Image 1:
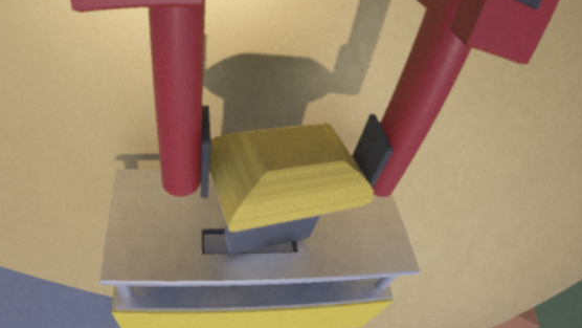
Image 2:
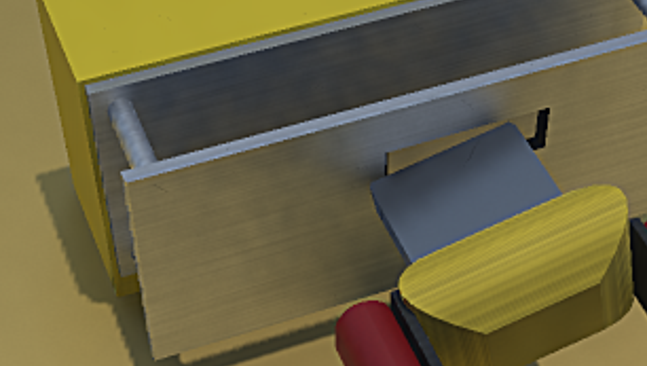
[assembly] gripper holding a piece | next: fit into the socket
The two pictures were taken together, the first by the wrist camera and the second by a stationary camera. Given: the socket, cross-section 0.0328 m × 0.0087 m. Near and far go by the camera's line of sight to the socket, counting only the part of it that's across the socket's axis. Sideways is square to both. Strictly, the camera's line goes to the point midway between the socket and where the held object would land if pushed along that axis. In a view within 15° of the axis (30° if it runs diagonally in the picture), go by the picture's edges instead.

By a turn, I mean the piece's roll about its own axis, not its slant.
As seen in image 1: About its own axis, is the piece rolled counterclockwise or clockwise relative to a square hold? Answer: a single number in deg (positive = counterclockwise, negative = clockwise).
12
